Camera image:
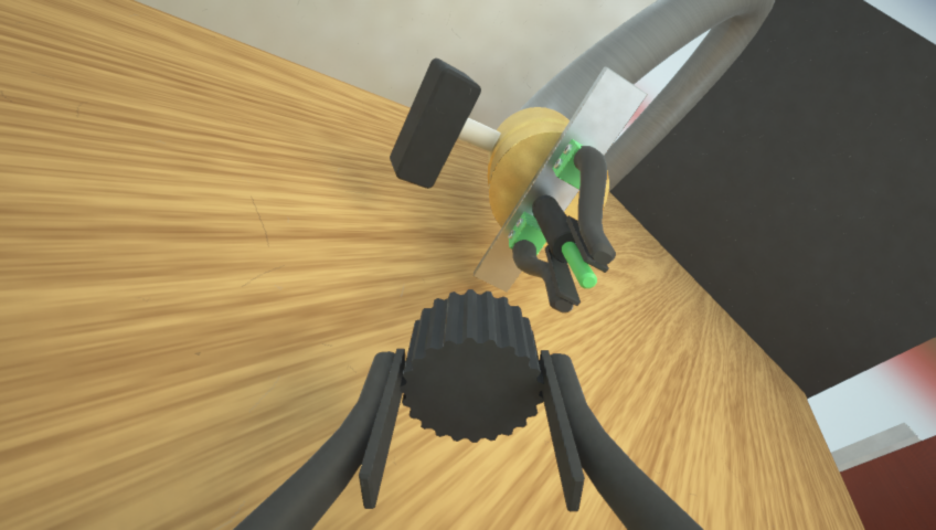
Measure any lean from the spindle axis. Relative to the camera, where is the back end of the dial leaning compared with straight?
Away from the camera

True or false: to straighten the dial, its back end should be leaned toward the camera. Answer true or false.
true

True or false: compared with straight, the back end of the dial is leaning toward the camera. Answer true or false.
false

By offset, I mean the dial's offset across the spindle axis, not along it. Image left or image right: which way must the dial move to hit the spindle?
Image right

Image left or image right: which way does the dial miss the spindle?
Image left
